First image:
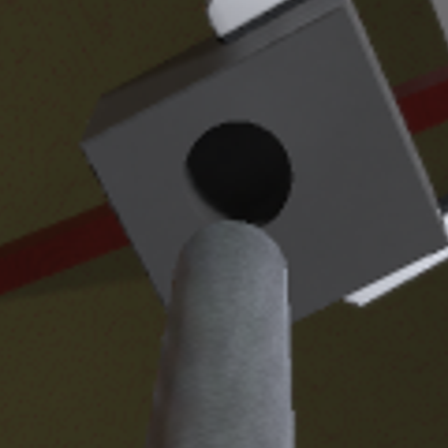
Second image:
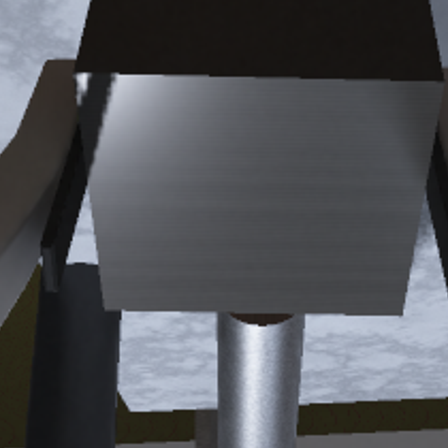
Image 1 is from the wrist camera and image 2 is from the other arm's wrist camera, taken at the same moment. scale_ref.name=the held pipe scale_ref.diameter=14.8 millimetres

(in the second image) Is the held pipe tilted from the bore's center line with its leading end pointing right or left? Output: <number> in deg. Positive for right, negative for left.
0
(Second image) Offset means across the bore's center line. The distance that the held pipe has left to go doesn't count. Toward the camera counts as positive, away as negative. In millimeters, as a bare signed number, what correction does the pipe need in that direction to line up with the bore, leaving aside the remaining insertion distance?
3.2
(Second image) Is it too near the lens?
No
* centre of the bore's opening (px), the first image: (237, 177)
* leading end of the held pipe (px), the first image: (230, 278)
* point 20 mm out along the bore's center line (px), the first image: (235, 211)
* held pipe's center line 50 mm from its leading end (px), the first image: (222, 405)
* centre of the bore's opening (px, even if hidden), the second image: (227, 174)
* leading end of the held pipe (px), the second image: (261, 287)
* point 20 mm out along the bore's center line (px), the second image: (227, 265)
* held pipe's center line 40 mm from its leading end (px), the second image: (257, 420)
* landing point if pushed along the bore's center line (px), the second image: (266, 158)
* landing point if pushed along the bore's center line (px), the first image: (234, 223)
